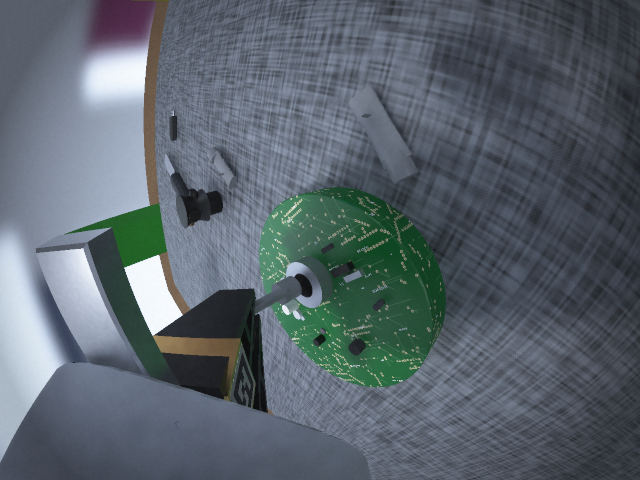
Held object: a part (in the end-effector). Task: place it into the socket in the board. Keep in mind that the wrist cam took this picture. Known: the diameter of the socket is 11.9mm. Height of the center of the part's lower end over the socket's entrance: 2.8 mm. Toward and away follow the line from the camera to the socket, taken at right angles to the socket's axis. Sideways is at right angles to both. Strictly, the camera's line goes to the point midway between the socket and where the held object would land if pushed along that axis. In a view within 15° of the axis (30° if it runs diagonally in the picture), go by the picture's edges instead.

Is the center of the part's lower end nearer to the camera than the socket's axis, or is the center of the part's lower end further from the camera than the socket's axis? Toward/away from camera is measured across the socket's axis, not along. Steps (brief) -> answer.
Tip at (294, 285), socket at (303, 285)
Gap along the axis ≈ 2.8 mm
Pushed straight in, it lands at (298, 283)
Its miss has a component of 2.7 px further from the camera
Scale that way ≈ 1.16 px/mm
Offset = 2.7 / 1.16 = 2.3 mm
Answer: further
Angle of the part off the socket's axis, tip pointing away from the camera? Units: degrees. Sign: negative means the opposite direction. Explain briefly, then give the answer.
If it were straight, the part would be seen about 57° from end-on
It's seen about 58° from end-on
Its tail end leans 58 - 57 = 1° further from the camera, so its tip points nearer to the camera
Answer: -1
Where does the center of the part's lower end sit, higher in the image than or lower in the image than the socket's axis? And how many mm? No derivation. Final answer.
higher, 2.1 mm
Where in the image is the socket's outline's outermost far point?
(297, 289)
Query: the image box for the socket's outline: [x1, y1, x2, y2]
[294, 274, 311, 296]
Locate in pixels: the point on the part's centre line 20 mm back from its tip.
(261, 304)
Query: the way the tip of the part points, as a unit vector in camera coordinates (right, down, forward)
[0.67, -0.31, 0.68]
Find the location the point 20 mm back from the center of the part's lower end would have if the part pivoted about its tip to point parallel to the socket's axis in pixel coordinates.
(261, 304)
